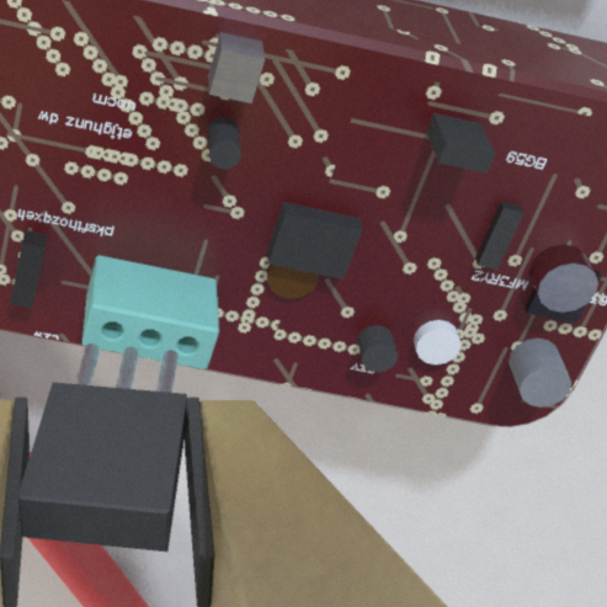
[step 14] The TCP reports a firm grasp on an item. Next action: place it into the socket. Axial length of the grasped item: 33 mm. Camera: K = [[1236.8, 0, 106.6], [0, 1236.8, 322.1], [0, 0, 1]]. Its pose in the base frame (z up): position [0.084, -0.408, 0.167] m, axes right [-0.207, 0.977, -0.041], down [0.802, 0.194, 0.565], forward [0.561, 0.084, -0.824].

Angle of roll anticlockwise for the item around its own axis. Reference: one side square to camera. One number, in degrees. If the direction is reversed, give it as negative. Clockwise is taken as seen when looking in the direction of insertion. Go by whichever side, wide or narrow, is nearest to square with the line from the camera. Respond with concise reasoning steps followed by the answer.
Across its tip, its midline runs from (85, 349) to (177, 356)
Square to the camera, that would run from (86, 342) to (176, 363)
So it's rolled about 10° anticlockwise
Final answer: 10
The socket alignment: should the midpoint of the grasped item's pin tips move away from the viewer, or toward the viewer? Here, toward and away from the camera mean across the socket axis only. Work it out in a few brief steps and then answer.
Tip at (131, 353), socket at (150, 339)
Gap along the axis ≈ 4.2 mm
Pushed straight in, it lands at (132, 334)
Its miss has a component of 4.1 px toward the viewer
Scale that way ≈ 6.22 px/mm
Offset = 4.1 / 6.22 = 0.7 mm
Final answer: away
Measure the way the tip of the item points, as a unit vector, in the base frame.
[-0.01, 0.10, -0.99]
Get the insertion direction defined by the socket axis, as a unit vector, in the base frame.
[0.00, 0.00, -1.00]
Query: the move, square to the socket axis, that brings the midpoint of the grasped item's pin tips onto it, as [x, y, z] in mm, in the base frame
[0.2, 2.5, 0.0]
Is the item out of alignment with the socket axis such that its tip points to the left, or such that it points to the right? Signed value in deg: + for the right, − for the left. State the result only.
6
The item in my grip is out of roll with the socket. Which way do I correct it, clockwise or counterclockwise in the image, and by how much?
Clockwise, by 12°.
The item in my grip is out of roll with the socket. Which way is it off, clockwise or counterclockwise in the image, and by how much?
Counterclockwise, by 12°.
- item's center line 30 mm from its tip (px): (96, 509)
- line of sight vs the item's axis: 36 deg
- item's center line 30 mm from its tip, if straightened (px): (124, 514)
